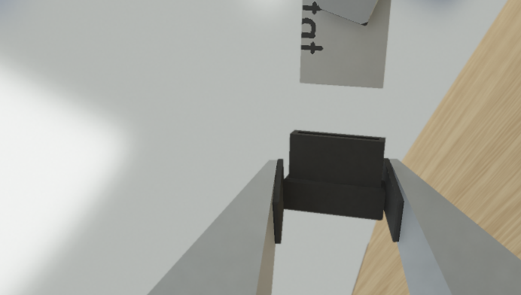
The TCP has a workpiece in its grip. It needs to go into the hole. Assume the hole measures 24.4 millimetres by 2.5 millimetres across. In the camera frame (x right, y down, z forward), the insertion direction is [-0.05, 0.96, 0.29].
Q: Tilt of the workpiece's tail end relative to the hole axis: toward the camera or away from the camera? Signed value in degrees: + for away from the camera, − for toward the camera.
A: 0
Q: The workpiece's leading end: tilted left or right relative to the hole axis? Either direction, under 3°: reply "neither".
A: neither
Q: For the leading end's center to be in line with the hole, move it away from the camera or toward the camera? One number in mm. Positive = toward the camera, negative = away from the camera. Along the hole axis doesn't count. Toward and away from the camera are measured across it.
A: 0.1
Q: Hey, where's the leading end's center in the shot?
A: (341, 85)
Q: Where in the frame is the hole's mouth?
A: (338, 135)
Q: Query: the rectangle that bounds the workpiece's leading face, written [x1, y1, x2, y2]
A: [299, 82, 383, 88]
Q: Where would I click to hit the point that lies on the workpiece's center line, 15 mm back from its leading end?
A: (344, 30)
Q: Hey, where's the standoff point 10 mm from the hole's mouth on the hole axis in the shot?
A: (340, 102)
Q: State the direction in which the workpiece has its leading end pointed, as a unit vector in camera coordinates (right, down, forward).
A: [-0.05, 0.96, 0.29]
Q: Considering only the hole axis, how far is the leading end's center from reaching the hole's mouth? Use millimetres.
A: 14.8 mm
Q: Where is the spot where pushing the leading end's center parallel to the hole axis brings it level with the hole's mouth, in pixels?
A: (338, 135)
